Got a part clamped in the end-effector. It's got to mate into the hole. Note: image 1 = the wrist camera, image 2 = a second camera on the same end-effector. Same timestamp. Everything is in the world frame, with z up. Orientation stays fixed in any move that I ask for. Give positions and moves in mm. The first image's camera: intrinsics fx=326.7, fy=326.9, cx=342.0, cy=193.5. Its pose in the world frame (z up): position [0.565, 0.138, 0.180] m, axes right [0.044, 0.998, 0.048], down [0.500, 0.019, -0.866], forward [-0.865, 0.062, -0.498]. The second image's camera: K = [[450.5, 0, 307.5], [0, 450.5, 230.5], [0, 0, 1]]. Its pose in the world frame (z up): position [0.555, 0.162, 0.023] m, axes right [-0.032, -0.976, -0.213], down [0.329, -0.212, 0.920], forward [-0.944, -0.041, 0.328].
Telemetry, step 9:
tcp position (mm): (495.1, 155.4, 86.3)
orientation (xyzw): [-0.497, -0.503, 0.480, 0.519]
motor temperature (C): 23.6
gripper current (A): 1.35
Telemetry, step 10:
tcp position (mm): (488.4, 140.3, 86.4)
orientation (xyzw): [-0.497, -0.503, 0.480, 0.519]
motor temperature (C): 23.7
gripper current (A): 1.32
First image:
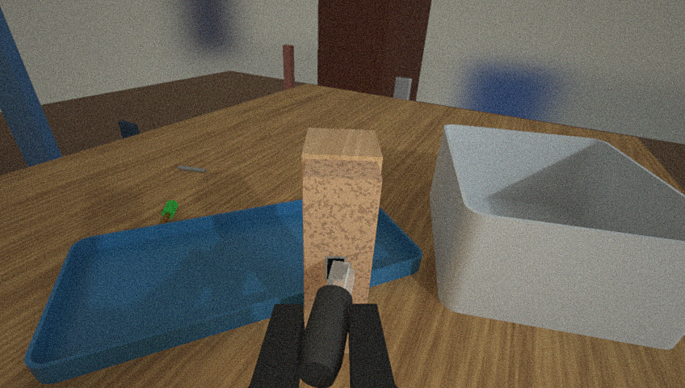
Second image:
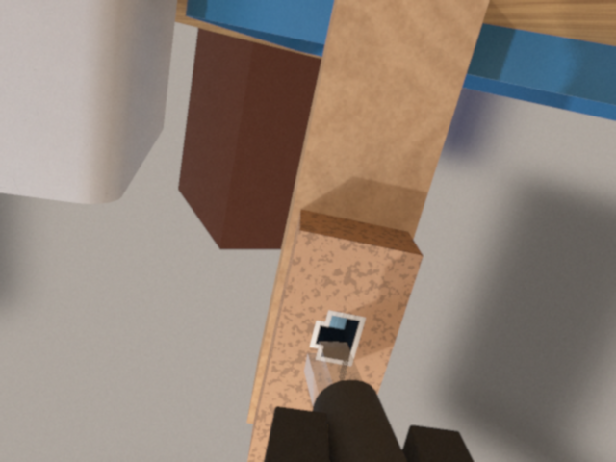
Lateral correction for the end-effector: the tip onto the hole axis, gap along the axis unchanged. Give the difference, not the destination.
(-0.1, -2.4, -3.5)
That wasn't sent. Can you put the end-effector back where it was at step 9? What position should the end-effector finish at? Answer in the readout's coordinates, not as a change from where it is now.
(495.1, 155.4, 86.3)
